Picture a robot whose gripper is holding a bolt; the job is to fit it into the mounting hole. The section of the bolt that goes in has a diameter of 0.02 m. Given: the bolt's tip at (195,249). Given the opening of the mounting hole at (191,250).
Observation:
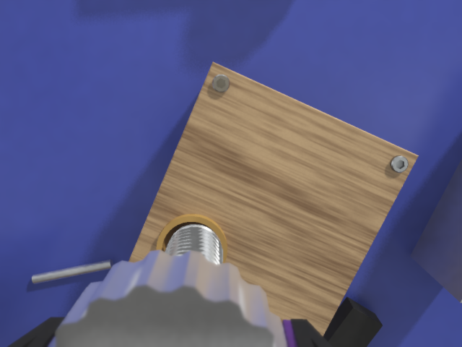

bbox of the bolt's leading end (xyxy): [169, 225, 220, 273]
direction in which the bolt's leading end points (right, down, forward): [-0.01, -0.19, 0.98]
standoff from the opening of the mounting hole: 3 mm
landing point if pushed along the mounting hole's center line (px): (195,247)
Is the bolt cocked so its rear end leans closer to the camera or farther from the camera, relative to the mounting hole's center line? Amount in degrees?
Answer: 0°
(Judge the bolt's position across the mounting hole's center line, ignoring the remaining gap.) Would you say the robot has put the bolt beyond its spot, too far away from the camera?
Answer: No
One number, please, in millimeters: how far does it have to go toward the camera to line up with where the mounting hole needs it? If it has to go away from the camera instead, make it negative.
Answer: -1 mm
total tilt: 0°
